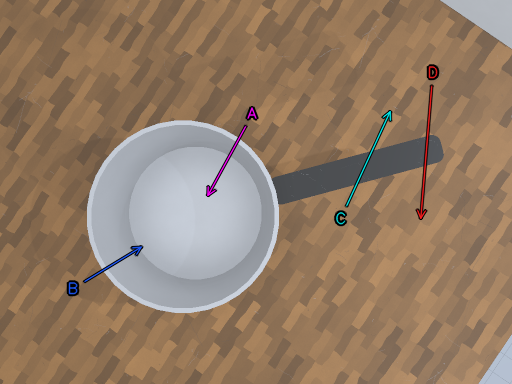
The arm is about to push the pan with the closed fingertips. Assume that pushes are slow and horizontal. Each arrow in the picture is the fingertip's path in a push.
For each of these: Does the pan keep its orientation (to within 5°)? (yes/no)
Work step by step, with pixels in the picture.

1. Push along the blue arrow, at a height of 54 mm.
Center of mass: (200, 211)
Path: (84, 281) to (141, 247)
Looking along the push, its line passes 1 mm right of the center of mass.
That leaves almost no lever to turn it.
Answer: yes
